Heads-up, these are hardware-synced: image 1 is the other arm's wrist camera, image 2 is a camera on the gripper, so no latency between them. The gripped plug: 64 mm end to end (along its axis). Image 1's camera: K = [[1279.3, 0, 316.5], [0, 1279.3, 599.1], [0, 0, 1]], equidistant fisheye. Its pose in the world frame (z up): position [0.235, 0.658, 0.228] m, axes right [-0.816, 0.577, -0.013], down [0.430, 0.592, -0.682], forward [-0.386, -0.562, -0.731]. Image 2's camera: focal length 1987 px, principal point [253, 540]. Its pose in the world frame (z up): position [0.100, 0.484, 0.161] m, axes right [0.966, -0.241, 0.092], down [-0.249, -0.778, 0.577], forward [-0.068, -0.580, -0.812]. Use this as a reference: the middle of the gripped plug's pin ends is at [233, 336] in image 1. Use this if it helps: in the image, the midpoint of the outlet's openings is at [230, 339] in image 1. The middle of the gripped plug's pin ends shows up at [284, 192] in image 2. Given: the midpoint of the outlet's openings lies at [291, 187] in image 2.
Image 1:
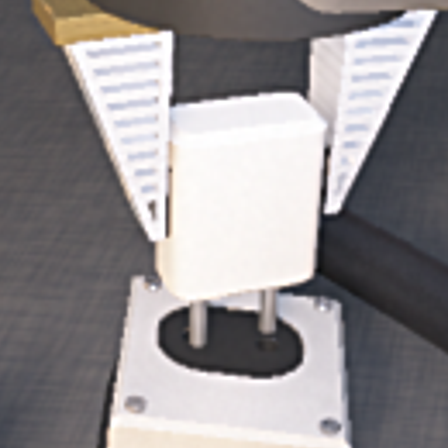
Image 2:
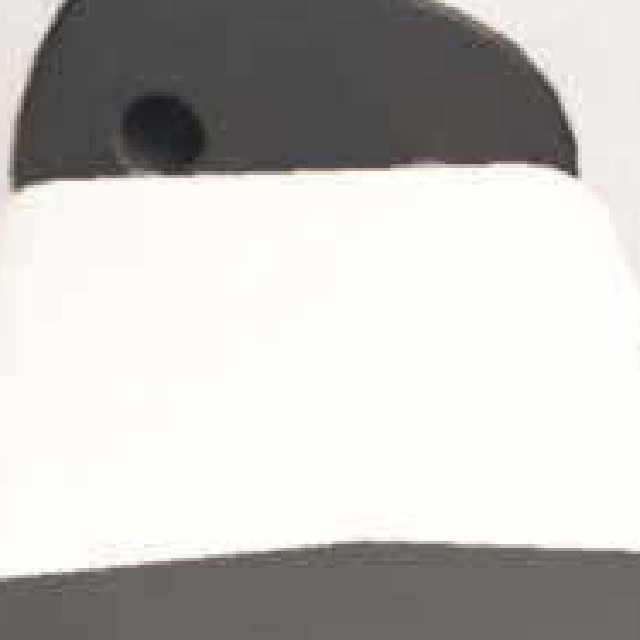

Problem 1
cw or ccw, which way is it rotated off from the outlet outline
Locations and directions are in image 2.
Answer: ccw
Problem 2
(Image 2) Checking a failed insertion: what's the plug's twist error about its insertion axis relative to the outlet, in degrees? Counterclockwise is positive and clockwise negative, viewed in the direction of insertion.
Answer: 22°
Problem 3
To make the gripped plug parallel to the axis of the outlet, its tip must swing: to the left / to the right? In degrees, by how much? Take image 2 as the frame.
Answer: Right, 6°
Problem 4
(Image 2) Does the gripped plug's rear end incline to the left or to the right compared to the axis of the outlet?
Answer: Right
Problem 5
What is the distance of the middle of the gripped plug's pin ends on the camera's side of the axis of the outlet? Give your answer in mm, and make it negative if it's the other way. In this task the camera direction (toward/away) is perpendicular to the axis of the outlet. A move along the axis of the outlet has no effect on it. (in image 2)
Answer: 0
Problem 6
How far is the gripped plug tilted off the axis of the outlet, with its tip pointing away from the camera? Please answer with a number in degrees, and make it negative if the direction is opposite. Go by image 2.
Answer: -1
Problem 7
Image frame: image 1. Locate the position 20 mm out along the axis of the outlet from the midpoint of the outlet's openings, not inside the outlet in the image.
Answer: [241, 275]
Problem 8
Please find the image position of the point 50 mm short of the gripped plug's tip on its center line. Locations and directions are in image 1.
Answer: [240, 164]
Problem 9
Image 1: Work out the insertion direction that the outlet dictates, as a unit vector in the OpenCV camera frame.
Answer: [-0.17, 0.67, 0.72]
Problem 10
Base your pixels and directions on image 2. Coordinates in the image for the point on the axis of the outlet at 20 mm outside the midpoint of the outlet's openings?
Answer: [268, 312]
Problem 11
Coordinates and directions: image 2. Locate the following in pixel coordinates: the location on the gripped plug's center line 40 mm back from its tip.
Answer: [303, 514]
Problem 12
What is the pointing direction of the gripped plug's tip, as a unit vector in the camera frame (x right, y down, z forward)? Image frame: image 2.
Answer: [-0.01, -0.56, 0.83]
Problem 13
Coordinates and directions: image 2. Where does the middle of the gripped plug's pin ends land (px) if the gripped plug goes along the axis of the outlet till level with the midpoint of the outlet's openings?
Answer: [285, 185]
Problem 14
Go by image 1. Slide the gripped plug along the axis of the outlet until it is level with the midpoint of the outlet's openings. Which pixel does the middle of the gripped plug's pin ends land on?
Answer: [232, 340]
